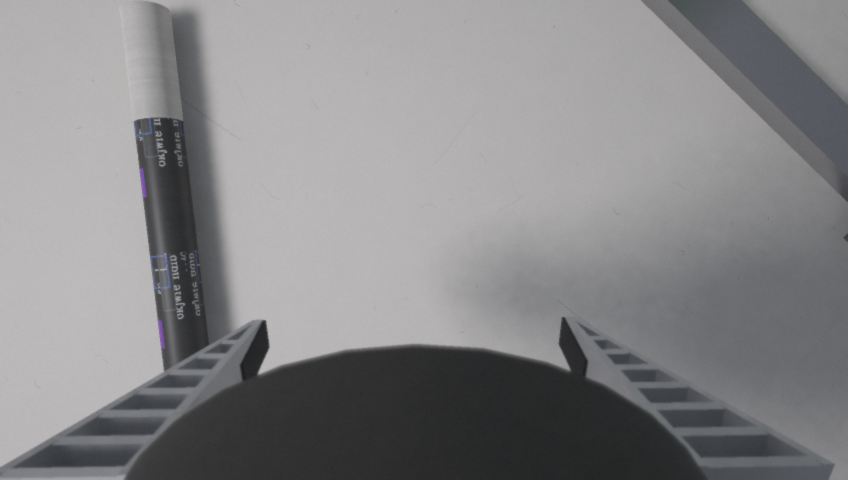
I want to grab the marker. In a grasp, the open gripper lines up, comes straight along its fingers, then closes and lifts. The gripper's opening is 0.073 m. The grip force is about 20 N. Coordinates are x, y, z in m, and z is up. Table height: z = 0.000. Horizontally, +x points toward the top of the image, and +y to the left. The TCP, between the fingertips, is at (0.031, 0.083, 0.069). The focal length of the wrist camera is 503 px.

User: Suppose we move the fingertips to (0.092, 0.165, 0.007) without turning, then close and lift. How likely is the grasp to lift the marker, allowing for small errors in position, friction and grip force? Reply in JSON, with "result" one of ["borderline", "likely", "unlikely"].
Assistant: {"result": "likely"}
